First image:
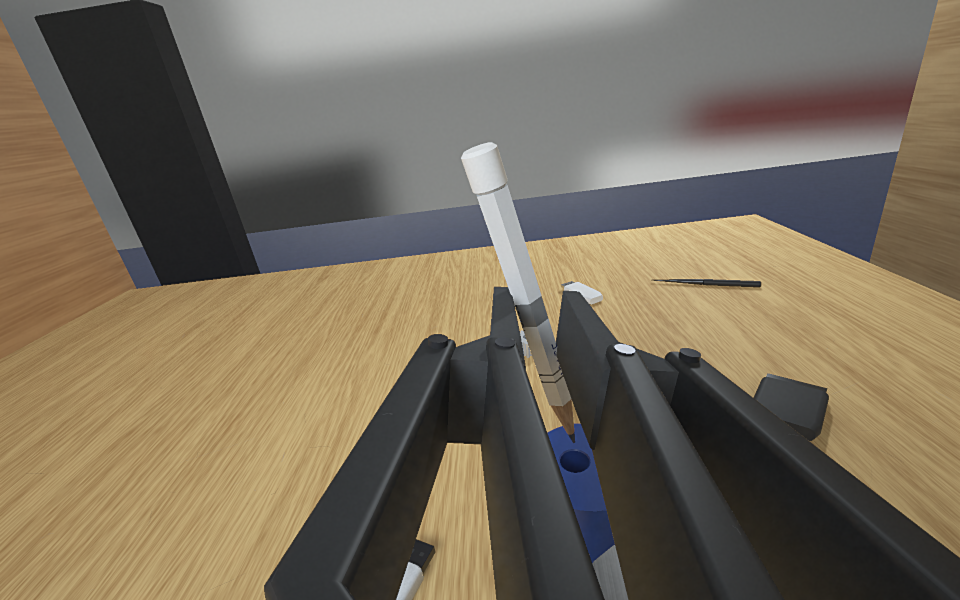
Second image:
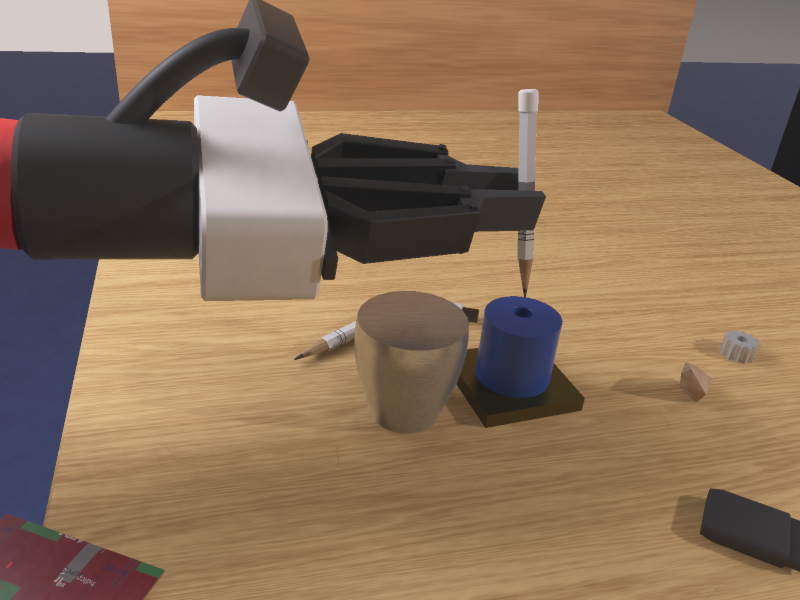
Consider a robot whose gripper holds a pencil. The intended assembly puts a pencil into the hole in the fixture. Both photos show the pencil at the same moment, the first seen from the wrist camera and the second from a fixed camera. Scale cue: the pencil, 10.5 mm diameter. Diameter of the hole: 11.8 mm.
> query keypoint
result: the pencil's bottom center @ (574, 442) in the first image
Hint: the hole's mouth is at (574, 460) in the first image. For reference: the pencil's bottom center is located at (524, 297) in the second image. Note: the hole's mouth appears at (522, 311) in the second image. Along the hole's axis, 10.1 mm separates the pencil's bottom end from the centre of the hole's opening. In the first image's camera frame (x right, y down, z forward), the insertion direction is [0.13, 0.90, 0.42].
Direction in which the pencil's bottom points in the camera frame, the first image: [0.32, 0.83, 0.46]
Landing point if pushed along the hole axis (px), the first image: (574, 461)
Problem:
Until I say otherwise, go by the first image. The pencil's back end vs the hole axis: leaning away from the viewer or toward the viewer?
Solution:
Toward
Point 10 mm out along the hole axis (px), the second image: (525, 297)
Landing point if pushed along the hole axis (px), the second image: (522, 312)
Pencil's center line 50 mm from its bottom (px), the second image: (526, 214)
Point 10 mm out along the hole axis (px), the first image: (573, 441)
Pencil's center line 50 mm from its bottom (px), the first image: (541, 343)
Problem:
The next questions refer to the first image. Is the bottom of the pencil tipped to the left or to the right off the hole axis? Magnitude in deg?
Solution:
Right, 11°
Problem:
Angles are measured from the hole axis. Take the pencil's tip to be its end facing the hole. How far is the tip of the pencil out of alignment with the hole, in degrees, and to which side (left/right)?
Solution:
11 degrees, right
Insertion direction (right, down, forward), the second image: [-0.07, 0.86, 0.51]
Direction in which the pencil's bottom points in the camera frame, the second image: [0.05, 0.94, 0.35]
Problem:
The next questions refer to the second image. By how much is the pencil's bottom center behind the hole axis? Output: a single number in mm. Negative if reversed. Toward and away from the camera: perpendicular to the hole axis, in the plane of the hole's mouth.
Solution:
-0.2
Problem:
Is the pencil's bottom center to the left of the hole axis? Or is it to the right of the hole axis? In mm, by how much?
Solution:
Left, 0.3 mm
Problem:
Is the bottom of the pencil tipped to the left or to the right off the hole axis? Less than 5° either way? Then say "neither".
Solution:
Right
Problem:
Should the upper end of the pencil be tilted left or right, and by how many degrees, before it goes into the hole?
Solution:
Right, 9 degrees
